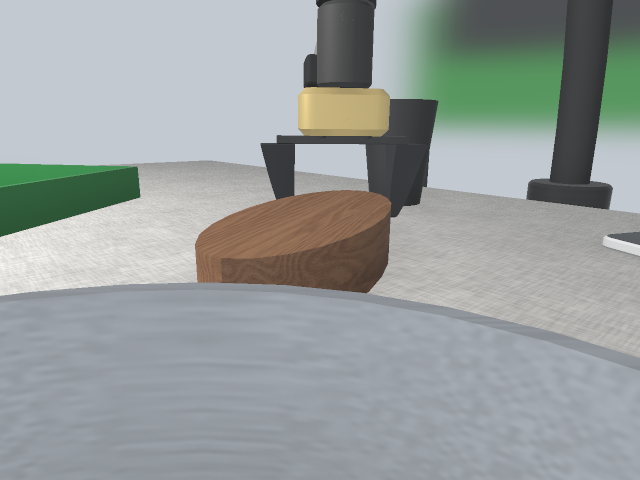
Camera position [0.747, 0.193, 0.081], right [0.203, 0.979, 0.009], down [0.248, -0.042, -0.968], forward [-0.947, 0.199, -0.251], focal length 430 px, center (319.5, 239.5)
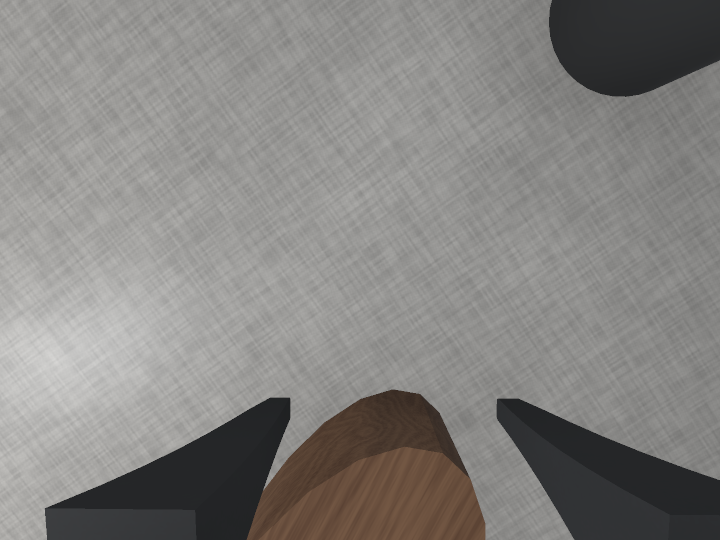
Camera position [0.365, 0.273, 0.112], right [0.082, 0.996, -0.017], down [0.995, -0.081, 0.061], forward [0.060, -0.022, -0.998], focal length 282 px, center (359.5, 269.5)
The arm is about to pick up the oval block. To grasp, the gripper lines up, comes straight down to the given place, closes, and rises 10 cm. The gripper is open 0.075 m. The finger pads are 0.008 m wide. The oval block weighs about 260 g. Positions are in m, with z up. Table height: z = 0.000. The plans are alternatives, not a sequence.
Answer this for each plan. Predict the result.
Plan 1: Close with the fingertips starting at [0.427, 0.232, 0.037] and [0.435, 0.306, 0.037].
The fingers miss it, and close on air.
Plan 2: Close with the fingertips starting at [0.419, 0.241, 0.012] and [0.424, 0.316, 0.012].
It slips out as the fingers close.
